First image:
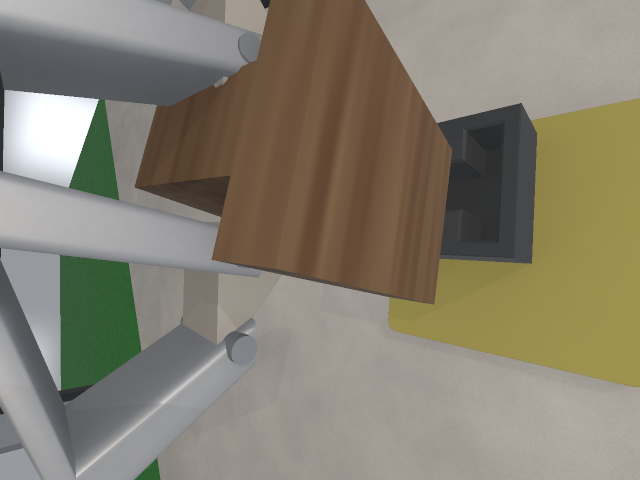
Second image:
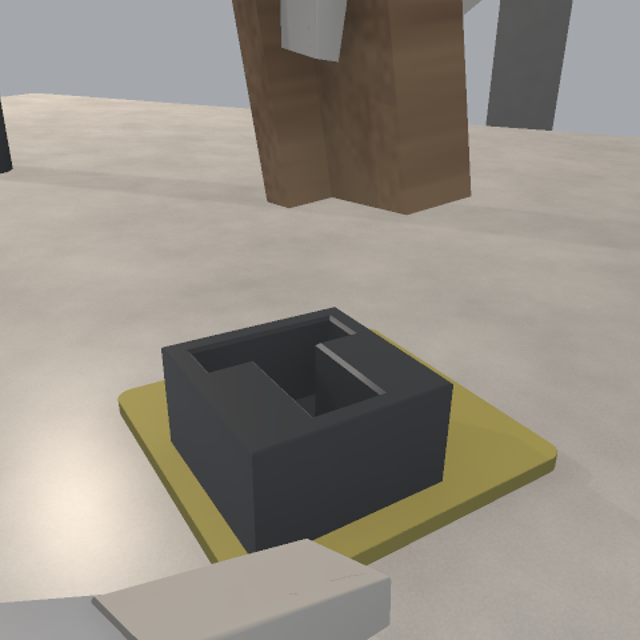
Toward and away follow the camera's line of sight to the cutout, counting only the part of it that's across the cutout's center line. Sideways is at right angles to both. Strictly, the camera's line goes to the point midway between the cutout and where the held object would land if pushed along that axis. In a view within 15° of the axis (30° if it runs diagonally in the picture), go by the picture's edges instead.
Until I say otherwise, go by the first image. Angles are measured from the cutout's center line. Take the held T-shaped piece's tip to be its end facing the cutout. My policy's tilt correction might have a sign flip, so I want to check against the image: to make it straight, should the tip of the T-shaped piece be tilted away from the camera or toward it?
The tip should be tilted toward the camera.

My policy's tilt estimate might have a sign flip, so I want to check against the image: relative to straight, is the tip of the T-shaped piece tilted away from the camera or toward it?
The tip is tilted away from the camera.

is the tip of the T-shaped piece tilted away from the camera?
yes

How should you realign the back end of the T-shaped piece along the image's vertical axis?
Tilt it down

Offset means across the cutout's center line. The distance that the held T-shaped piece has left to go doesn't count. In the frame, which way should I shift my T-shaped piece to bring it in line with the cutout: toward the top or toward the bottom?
top

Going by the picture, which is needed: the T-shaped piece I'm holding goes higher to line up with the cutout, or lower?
higher

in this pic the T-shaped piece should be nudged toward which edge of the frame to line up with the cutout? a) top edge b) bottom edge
a
